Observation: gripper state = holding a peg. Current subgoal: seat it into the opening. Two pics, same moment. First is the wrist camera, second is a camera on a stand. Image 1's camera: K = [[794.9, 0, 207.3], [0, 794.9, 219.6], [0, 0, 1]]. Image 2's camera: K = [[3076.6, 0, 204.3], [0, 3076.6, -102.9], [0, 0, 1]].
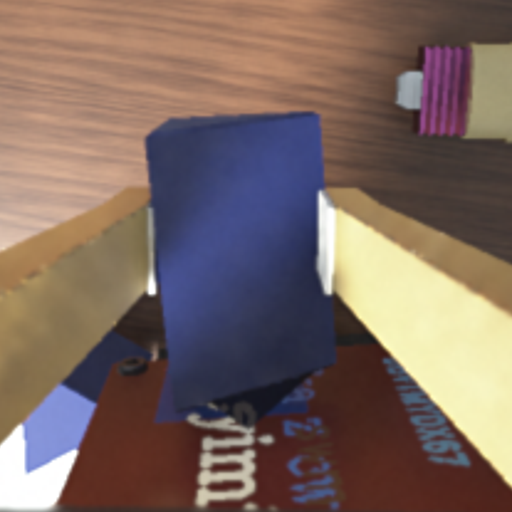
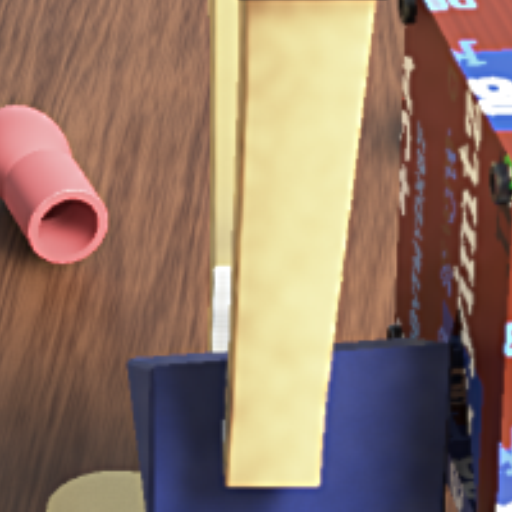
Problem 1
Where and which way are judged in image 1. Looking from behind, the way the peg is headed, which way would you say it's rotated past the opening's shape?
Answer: Clockwise.

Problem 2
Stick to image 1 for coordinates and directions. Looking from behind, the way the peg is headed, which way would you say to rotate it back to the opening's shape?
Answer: Counterclockwise.

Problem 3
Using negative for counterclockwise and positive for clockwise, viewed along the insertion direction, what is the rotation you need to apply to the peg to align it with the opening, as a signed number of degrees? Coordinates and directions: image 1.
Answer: -31°

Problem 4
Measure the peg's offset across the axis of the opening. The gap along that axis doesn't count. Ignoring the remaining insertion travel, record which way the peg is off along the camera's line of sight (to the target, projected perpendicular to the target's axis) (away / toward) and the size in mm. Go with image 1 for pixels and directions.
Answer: Toward, 4 mm

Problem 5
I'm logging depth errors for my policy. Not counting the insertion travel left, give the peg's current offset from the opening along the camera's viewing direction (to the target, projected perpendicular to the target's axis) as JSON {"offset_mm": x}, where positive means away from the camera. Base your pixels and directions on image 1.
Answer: {"offset_mm": -4}

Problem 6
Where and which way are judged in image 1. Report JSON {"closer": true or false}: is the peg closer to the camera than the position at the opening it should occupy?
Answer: {"closer": true}

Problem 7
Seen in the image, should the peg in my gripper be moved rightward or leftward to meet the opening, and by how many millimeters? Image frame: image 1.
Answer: Rightward, 3 mm

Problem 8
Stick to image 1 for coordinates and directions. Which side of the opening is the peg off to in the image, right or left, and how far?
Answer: Left, 3 mm
